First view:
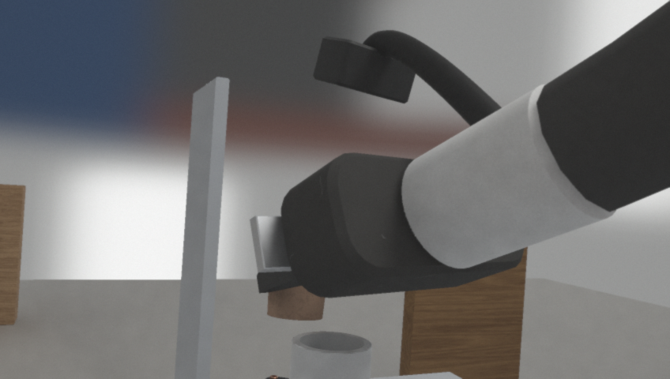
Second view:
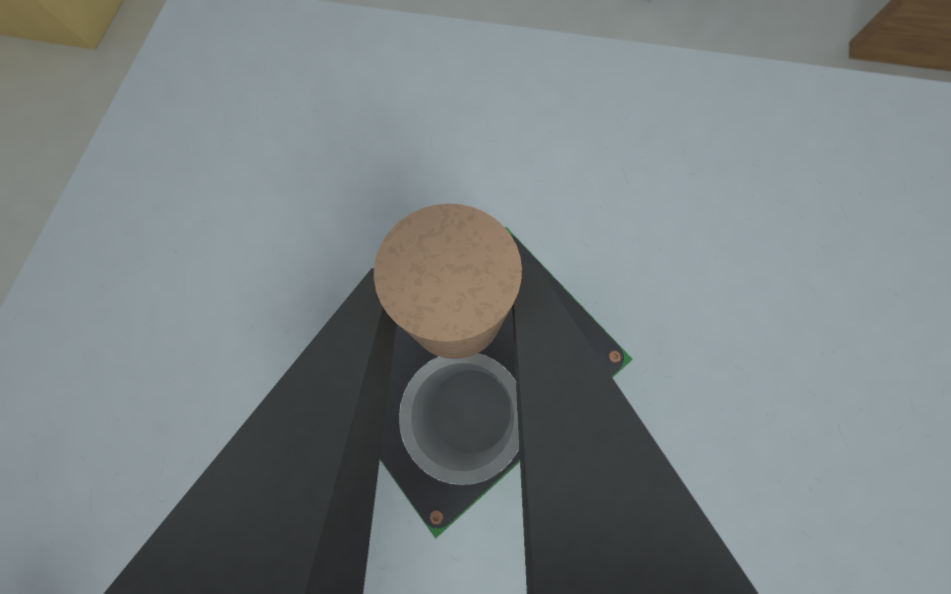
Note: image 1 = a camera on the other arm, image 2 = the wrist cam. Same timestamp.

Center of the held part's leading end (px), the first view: (294, 316)
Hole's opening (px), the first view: (332, 341)
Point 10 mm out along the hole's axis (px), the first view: (333, 322)
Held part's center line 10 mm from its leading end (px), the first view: (296, 298)
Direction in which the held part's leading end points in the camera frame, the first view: [-0.08, 0.99, -0.08]
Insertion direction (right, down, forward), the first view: [-0.07, 1.00, 0.00]
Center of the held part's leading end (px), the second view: (455, 311)
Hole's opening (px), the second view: (462, 415)
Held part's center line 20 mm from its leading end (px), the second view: (452, 293)
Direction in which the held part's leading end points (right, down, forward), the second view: [0.00, 0.30, 0.95]
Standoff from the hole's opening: 6 mm
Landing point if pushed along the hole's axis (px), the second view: (457, 315)
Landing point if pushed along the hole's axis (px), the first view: (294, 327)
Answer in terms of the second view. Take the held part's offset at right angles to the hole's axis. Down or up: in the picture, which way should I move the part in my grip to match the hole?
down
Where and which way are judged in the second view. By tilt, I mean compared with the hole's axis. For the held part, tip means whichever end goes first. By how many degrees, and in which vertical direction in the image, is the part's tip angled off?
3° down
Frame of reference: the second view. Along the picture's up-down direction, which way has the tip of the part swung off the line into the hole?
Downward
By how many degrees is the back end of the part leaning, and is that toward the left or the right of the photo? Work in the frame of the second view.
4°, toward the right.
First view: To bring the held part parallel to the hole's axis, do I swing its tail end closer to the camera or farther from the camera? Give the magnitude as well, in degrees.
5° closer
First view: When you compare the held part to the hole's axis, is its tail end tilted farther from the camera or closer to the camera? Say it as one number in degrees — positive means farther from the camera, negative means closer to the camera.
5
